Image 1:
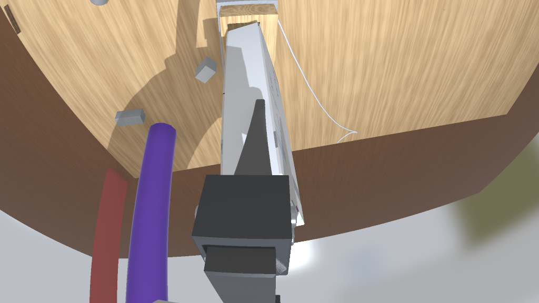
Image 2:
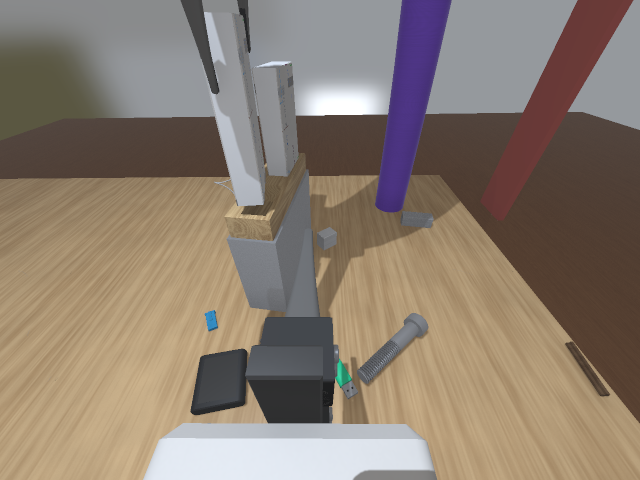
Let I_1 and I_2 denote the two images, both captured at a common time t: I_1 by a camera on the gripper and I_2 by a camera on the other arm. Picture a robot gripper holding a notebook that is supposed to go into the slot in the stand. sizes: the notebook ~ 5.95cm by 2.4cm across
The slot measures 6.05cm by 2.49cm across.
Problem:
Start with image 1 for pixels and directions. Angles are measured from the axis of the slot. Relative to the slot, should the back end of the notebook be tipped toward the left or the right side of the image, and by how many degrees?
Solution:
Toward the right side, 2 degrees
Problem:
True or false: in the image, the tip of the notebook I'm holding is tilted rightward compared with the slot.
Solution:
True
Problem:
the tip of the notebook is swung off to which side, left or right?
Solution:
right
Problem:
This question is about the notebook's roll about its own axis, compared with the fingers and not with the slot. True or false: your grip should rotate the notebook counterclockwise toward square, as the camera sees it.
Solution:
False
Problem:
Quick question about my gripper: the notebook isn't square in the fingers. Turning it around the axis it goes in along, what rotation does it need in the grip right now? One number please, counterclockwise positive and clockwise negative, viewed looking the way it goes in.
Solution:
-16°
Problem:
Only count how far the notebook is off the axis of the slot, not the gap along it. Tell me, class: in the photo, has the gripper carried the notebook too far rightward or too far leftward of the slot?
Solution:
It has carried it too far rightward.
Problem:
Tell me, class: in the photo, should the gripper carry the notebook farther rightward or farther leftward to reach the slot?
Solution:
It should carry it farther leftward.
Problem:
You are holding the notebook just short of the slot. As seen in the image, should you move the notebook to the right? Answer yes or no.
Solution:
No
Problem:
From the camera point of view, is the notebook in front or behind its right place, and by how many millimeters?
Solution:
In front, 3.3 mm
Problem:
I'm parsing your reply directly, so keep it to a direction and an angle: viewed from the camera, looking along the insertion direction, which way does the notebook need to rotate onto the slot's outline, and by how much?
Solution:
clockwise 17°
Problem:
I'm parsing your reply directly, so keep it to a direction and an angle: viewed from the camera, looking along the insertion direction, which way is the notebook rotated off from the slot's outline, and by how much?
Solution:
counterclockwise 17°
